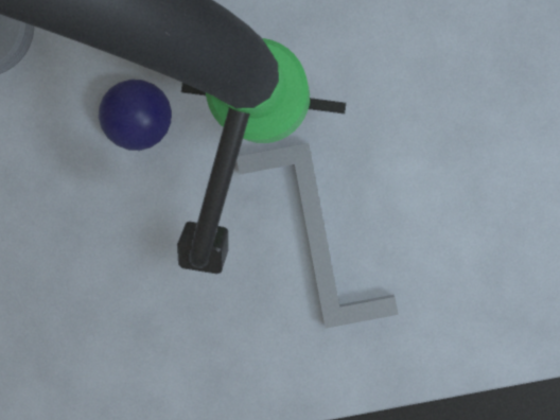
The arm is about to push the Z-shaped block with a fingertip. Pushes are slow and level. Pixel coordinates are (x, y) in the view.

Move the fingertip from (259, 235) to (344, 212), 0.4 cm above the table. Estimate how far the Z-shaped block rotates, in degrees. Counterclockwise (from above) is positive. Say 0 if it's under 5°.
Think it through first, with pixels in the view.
In the view, it goes mostly right.
The center of mass is at (317, 234).
The push's line passes above the center of mass.
Pushing right, above the center of mass, turns it clockwise.
Answer: -24
